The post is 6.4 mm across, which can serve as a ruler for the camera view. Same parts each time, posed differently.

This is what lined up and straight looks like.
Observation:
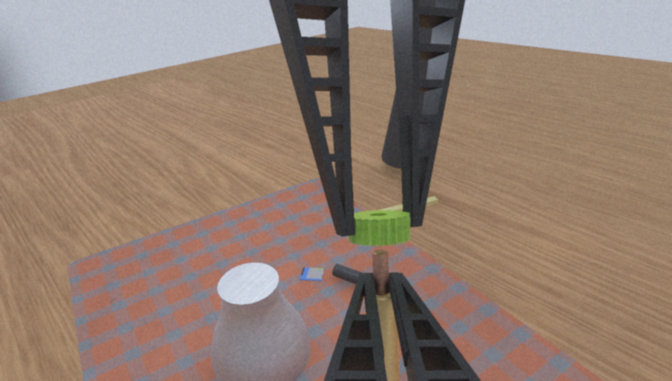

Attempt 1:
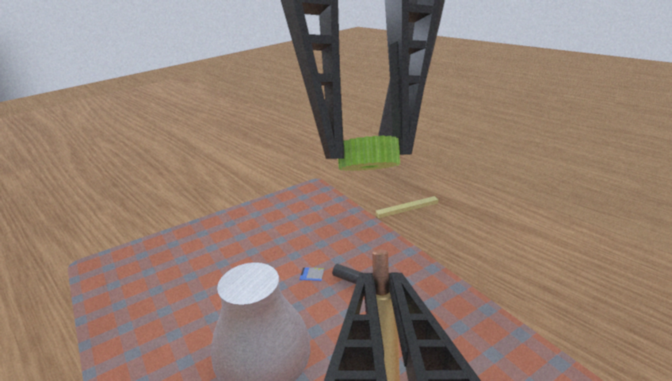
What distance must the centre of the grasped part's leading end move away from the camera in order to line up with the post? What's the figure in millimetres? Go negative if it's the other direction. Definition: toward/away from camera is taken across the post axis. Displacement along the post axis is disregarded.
-2
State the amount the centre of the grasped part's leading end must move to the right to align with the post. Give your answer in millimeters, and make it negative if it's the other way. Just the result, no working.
+3
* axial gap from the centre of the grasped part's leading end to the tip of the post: 34 mm

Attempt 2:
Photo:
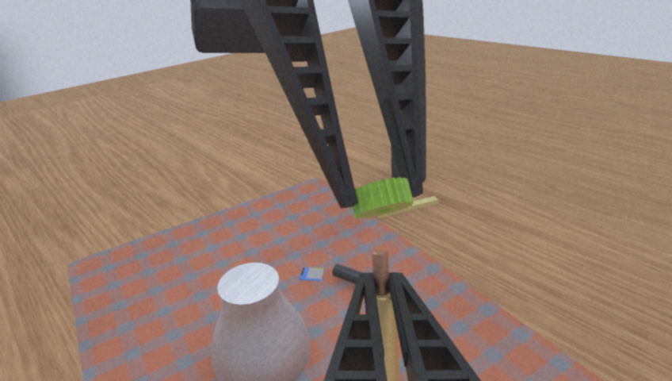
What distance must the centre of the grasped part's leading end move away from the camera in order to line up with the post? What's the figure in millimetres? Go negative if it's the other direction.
-4
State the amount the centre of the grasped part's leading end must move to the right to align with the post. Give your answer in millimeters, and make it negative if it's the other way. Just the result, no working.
-2
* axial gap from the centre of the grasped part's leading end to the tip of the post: 16 mm

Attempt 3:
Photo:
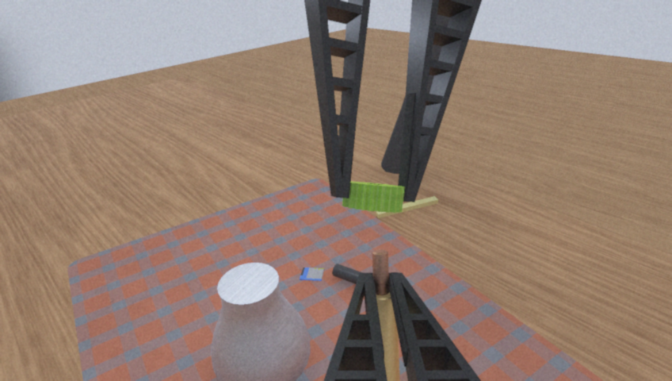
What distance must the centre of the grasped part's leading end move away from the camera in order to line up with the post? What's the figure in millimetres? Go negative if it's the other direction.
-5
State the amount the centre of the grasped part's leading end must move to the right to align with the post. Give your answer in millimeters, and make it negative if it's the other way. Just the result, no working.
+3
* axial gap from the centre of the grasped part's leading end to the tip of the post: 17 mm
